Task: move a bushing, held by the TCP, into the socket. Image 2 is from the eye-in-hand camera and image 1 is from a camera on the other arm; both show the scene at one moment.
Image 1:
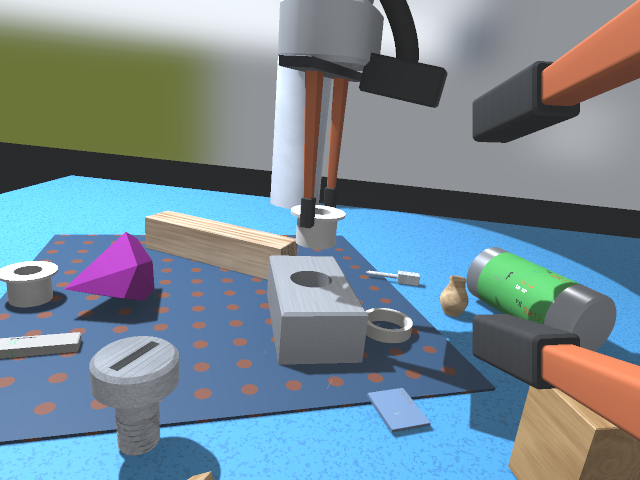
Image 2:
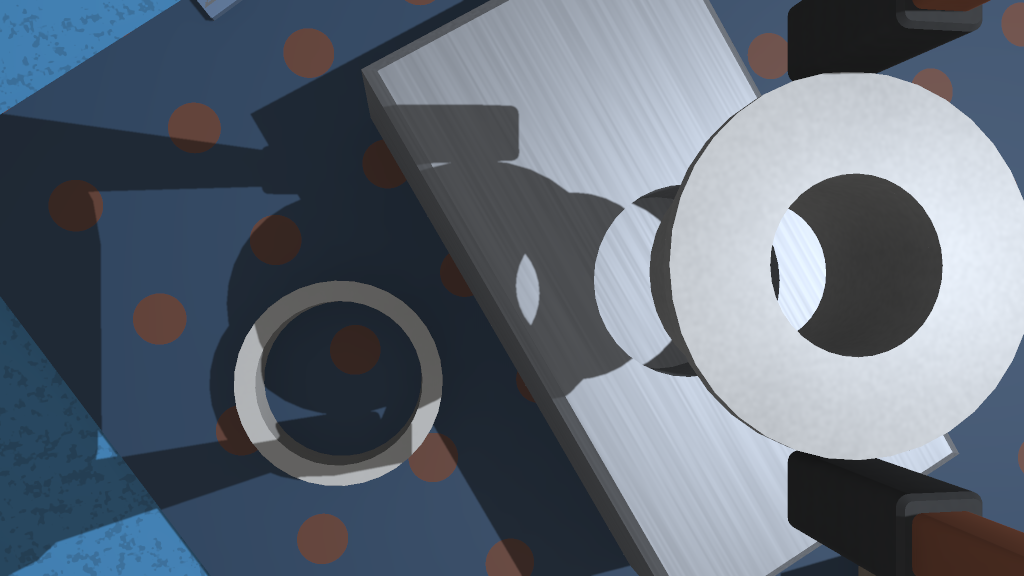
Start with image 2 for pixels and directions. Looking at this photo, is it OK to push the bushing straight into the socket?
Yes. It's lined up and straight, so slide it straight in.
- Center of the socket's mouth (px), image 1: (311, 278)
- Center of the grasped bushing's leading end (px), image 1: (315, 242)
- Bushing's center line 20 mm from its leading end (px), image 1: (317, 216)
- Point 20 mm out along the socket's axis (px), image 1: (313, 253)
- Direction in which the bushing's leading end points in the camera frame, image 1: [-0.09, 0.95, 0.30]
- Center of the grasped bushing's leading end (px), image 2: (758, 272)
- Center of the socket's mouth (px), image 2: (688, 280)
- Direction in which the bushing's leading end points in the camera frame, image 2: [-0.13, 0.01, 0.99]
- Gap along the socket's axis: 29 mm
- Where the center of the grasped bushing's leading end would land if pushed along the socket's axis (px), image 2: (683, 278)
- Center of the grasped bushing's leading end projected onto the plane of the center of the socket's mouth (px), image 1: (312, 279)
